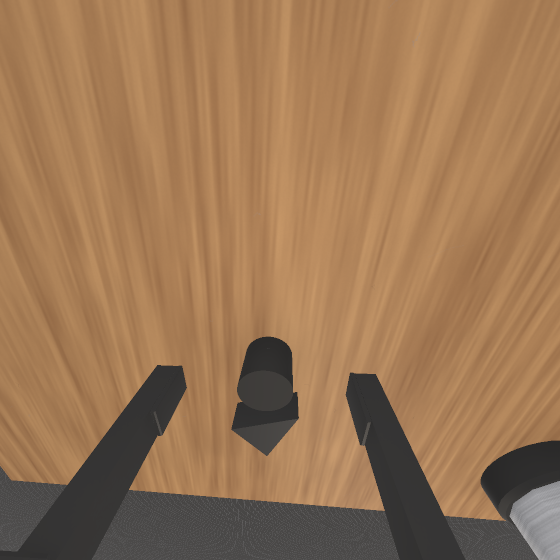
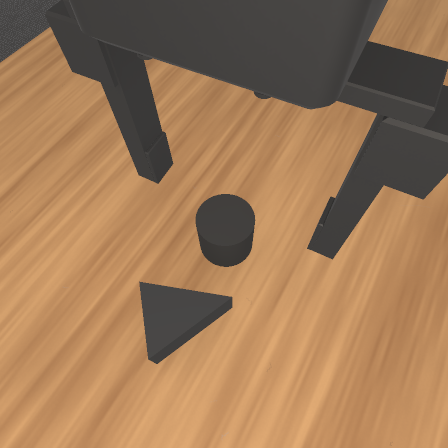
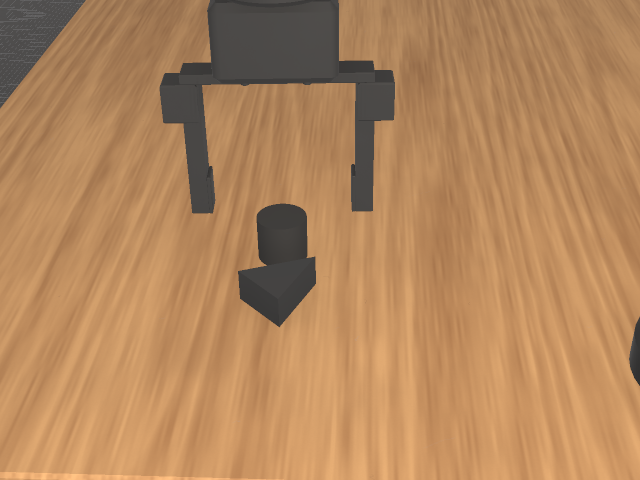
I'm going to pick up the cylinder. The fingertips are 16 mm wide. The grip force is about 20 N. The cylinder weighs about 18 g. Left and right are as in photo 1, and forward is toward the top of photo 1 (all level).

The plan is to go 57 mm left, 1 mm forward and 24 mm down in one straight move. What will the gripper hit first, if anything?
The cylinder
